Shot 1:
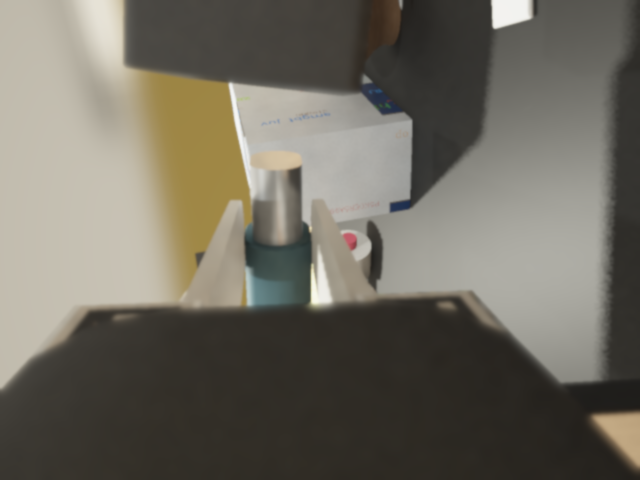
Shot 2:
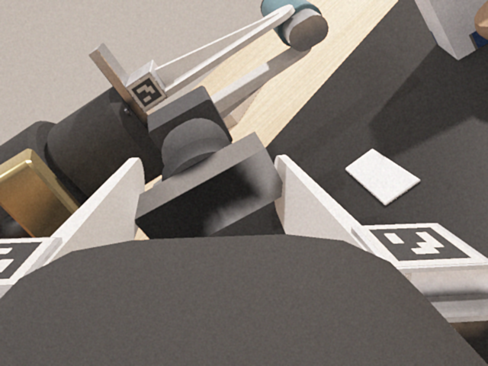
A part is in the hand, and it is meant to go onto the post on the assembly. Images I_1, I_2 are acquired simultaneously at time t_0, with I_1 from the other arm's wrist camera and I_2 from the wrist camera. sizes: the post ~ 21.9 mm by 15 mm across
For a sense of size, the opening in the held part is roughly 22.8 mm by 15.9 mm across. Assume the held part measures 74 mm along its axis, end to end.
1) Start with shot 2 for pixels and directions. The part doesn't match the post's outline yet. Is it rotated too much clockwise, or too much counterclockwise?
It's rotated too much clockwise.
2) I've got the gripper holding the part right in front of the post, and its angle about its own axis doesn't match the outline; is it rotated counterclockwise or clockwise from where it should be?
It's rotated 5° clockwise from where it should be.
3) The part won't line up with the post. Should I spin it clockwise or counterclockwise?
Spin it 5° counterclockwise.
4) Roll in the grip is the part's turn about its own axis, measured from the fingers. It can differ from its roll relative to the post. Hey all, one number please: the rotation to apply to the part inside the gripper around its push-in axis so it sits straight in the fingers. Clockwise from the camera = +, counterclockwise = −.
27°
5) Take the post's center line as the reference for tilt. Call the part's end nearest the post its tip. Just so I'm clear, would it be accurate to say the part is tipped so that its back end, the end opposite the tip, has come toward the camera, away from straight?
No
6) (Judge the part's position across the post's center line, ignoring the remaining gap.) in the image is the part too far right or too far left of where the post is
too far left
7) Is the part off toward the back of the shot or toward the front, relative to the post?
Toward the back
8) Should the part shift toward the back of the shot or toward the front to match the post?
Toward the front
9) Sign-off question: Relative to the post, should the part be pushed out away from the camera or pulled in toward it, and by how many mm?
In toward the camera, 14.9 mm
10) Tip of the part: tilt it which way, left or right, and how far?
9° to the right
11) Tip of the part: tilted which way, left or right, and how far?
9° to the left
